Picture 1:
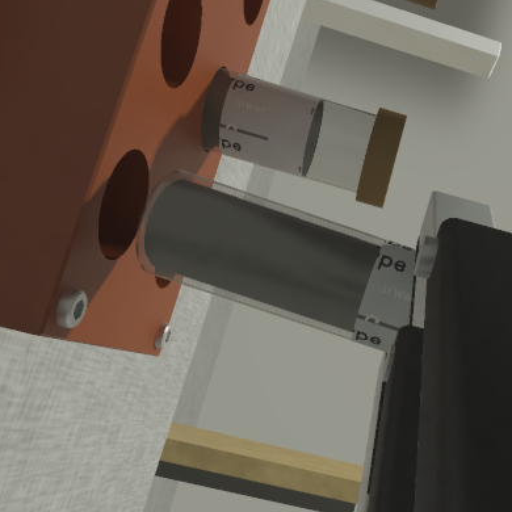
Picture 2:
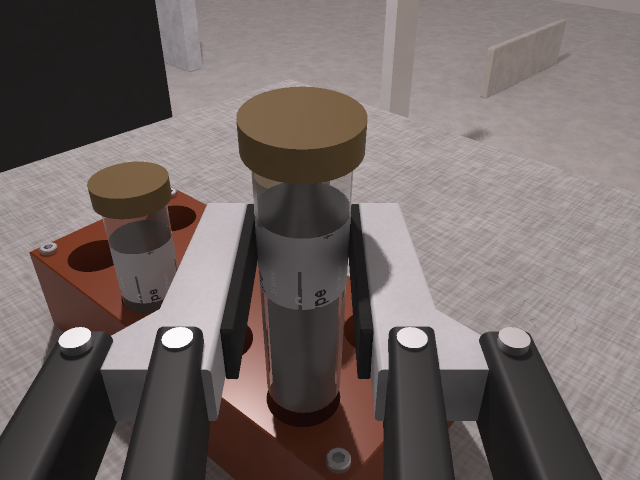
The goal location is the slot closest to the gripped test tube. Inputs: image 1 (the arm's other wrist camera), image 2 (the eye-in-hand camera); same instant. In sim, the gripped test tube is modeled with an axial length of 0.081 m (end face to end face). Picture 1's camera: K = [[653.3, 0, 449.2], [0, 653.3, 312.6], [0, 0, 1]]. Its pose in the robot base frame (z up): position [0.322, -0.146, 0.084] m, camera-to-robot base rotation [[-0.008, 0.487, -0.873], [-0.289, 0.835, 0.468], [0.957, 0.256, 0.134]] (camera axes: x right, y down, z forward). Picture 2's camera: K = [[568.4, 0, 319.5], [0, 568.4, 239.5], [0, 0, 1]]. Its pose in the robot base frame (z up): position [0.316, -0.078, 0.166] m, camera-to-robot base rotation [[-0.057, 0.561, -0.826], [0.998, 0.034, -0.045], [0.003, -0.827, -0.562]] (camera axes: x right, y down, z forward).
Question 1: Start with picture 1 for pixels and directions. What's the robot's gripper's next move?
Tilt the gripped test tube's back end 4° toward the top of the picture and 5° further from the camera, pivoting on its tip. Shift the gripped test tube 0.9 mm toward the top of the picture and 1.2 mm further from the camera. Then push it straight in.
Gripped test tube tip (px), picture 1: [161, 220]
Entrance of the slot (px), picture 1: [125, 205]
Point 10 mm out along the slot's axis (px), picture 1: [180, 220]
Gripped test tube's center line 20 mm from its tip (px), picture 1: [266, 255]
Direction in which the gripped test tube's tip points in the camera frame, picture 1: [-0.95, -0.32, -0.05]
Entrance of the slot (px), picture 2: [303, 396]
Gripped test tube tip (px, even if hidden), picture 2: [303, 383]
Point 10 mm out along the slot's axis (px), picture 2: [302, 372]
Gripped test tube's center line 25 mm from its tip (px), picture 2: [303, 322]
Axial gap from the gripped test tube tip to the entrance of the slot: 7.2 mm
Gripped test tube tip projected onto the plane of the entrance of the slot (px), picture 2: [304, 400]
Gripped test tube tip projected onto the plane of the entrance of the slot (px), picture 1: [121, 209]
